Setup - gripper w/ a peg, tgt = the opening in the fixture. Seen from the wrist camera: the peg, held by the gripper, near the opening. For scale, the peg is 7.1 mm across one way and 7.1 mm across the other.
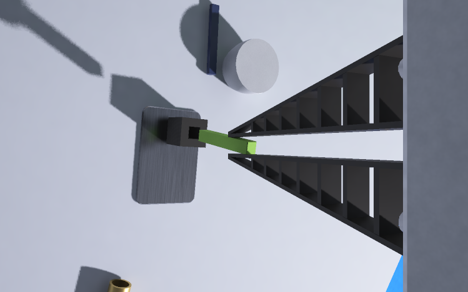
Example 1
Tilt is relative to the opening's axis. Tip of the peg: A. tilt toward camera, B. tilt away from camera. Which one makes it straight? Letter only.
B
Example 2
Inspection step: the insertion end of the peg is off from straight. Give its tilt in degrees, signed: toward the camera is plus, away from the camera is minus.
9°
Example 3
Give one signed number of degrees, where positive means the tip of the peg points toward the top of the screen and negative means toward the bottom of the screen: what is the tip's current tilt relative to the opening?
6
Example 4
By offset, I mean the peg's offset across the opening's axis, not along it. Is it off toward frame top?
No
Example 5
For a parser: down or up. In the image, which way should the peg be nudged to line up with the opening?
up
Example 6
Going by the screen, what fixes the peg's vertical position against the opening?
Bring it higher
